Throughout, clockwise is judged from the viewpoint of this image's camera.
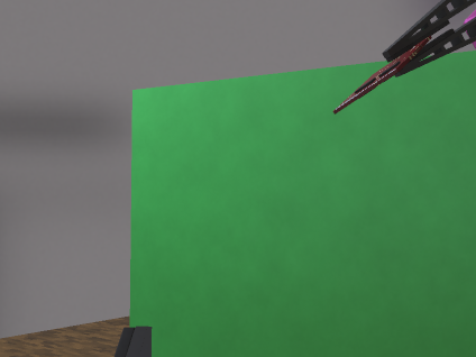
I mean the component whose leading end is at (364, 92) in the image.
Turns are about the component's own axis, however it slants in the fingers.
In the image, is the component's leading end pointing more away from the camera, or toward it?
Toward
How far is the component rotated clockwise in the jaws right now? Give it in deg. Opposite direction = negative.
-6
